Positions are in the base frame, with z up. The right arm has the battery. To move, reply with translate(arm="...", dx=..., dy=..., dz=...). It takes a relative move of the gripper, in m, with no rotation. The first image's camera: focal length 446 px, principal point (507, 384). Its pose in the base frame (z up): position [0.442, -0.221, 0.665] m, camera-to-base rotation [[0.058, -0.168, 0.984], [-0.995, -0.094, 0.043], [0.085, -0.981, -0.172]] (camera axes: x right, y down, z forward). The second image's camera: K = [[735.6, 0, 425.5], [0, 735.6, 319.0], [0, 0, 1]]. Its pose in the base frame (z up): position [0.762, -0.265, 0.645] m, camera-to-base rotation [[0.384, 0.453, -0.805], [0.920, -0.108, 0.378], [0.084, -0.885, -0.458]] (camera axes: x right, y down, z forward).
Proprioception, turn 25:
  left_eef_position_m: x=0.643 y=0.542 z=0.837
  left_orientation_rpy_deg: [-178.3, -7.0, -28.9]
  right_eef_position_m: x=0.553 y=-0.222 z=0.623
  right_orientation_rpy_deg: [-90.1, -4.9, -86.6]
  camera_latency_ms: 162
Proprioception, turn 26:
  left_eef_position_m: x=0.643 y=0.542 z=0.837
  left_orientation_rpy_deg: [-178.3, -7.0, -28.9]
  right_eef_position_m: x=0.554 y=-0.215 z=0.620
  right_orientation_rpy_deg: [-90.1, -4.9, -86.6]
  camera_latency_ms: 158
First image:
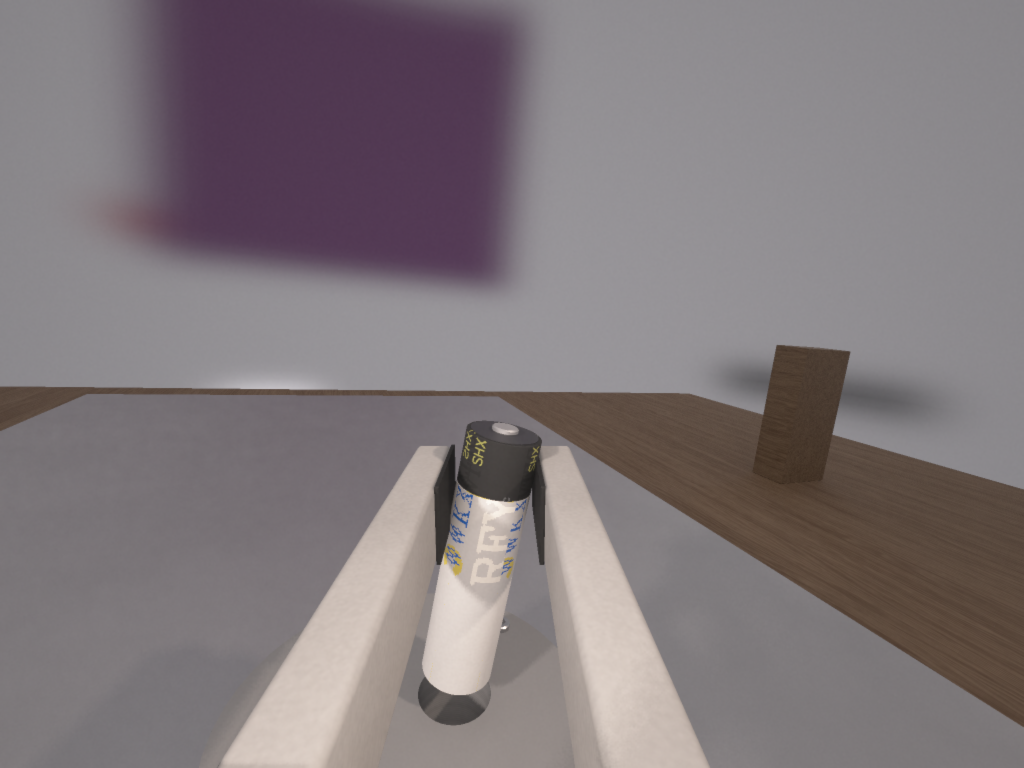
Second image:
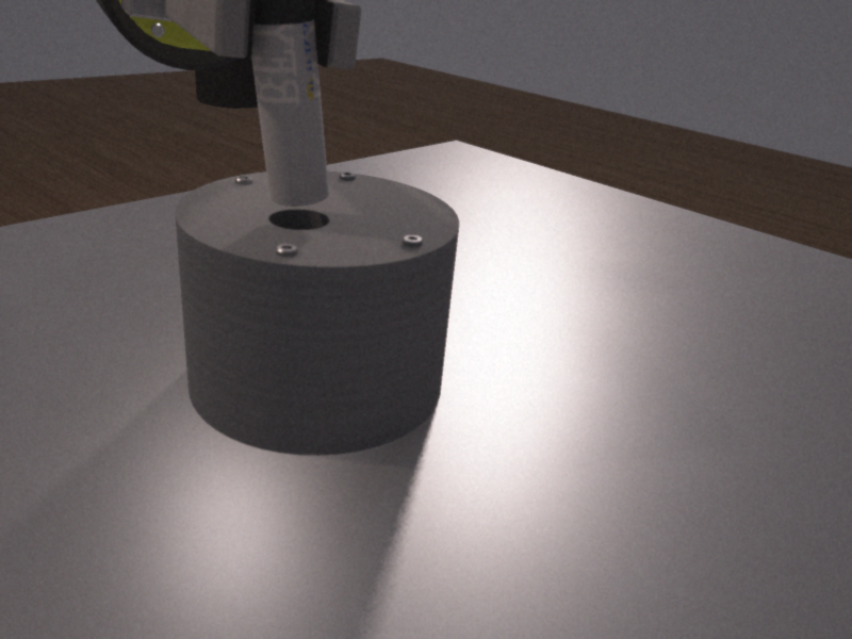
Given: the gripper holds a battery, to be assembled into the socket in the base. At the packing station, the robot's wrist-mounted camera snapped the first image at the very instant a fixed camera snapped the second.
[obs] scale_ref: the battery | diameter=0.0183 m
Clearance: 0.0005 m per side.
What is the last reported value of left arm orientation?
[-178.3, -7.0, -28.9]

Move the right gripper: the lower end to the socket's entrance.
translate(arm="right", dx=0.000, dy=0.000, dz=-0.008)

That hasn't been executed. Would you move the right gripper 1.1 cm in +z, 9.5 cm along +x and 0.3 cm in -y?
translate(arm="right", dx=0.095, dy=-0.003, dz=0.011)

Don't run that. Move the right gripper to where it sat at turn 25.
translate(arm="right", dx=-0.001, dy=-0.007, dz=0.003)
